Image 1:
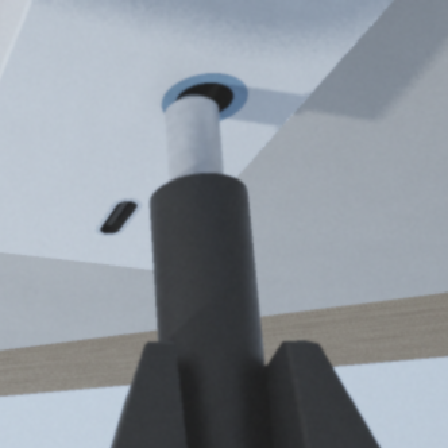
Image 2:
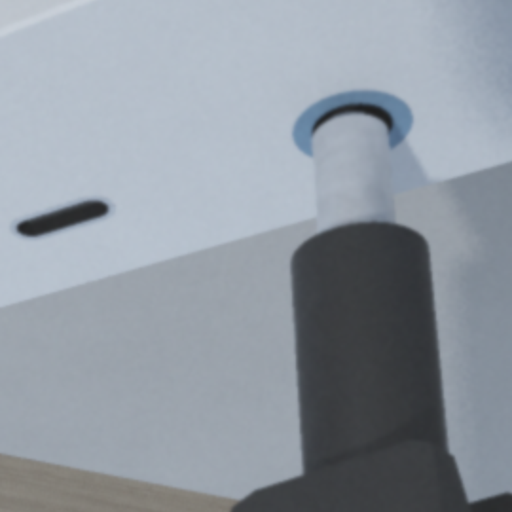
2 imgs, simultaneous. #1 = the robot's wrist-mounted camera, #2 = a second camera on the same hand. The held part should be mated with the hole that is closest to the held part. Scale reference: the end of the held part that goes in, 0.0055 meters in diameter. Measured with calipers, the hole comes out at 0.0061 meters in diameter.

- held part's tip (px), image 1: (190, 106)
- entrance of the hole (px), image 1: (204, 100)
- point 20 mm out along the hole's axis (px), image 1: (219, 271)
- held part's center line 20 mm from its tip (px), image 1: (204, 280)
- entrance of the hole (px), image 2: (352, 127)
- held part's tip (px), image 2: (349, 128)
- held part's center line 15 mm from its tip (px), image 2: (363, 308)
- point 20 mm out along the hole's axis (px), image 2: (371, 367)
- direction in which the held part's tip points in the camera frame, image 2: [0.01, -0.94, 0.33]
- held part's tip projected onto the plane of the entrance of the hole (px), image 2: (347, 113)
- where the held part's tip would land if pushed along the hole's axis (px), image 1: (189, 96)
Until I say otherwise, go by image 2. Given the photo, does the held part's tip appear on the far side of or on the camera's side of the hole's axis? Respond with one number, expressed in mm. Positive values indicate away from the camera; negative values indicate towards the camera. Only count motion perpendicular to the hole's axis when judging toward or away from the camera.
-1.8
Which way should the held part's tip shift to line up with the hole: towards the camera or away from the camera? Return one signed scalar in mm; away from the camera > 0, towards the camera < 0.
+1.8
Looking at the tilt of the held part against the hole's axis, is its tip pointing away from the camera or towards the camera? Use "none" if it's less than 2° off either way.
none
